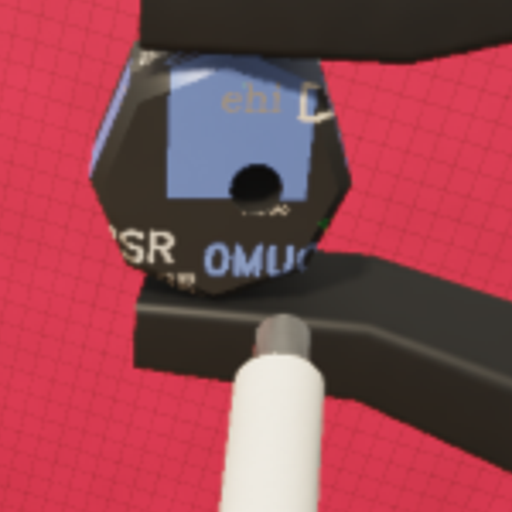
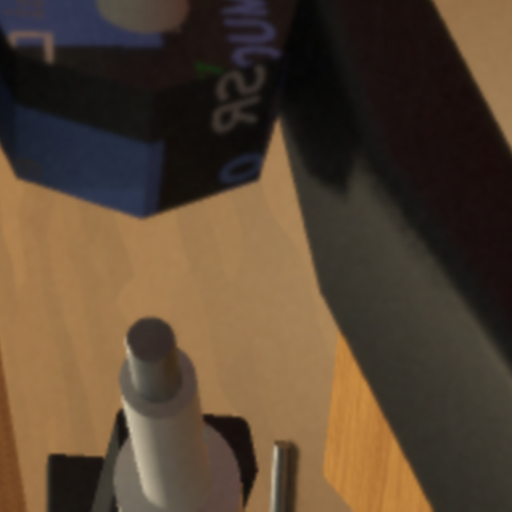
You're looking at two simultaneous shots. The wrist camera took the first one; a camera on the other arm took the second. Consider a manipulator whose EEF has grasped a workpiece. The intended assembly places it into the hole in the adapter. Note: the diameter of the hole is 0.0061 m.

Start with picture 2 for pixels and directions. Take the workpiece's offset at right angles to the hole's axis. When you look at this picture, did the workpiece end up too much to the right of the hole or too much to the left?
right
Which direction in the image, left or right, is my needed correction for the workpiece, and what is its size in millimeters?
Left, 3.8 mm
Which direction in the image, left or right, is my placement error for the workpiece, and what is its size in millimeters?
Right, 3.8 mm
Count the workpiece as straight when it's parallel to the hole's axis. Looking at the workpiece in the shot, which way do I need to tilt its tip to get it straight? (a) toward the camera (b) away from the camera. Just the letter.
b
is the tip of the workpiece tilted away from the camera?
no
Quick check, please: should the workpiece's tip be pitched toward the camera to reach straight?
No
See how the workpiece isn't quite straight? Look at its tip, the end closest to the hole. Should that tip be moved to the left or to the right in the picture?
Right
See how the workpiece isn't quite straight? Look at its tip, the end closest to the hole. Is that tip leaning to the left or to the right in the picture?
Left
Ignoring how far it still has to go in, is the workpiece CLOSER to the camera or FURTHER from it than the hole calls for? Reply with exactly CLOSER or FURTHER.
CLOSER
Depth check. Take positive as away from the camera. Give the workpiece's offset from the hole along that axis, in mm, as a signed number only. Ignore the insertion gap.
-1.6
